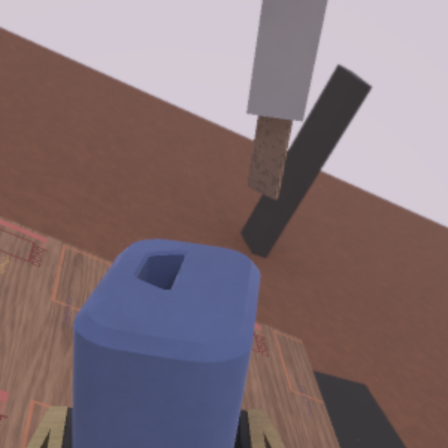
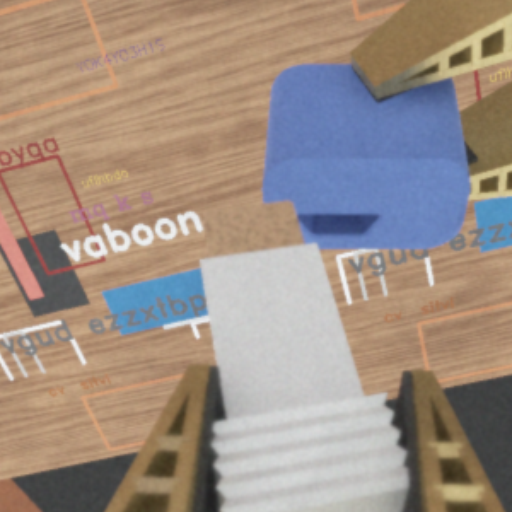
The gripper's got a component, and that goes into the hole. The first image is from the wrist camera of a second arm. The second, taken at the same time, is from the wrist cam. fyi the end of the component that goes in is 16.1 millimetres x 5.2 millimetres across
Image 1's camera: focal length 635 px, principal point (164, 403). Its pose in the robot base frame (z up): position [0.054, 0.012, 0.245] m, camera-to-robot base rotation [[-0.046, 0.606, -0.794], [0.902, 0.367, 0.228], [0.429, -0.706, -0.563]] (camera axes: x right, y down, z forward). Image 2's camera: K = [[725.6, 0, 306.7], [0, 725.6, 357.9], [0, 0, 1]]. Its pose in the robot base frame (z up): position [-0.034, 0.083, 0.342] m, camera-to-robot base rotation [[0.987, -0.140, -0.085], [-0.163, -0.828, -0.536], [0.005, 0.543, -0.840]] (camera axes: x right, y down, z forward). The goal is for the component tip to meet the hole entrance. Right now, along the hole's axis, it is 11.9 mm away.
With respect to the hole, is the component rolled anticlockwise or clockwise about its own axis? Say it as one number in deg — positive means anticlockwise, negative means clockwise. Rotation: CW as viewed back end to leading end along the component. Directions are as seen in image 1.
-2
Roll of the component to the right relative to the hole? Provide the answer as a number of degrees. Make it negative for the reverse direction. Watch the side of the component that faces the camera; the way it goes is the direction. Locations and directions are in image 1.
-2
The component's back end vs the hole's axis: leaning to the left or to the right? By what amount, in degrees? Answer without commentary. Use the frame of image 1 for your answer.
0 degrees
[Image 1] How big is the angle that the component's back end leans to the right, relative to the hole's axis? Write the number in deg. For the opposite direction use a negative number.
0
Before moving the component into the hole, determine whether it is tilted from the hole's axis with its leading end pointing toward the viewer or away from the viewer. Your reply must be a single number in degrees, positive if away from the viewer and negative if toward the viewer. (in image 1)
13
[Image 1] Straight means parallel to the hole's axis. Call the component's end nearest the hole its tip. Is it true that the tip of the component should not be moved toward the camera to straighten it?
No
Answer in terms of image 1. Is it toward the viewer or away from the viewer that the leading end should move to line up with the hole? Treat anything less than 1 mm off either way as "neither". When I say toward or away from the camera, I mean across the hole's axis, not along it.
toward
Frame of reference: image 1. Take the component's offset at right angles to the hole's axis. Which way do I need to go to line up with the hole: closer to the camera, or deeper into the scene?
Closer to the camera.
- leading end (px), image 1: (266, 175)
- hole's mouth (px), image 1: (160, 266)
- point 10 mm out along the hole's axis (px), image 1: (166, 200)
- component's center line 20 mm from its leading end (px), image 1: (290, 39)
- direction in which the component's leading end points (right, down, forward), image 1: [-0.05, 0.70, 0.72]
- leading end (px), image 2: (247, 216)
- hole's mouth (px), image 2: (337, 226)
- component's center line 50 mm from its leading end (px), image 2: (305, 462)
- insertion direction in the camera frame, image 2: [0.02, -0.81, 0.59]
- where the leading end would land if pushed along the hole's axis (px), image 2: (252, 172)
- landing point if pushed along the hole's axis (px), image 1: (254, 246)
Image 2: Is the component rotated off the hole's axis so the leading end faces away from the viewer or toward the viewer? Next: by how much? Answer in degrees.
away, 1 degree
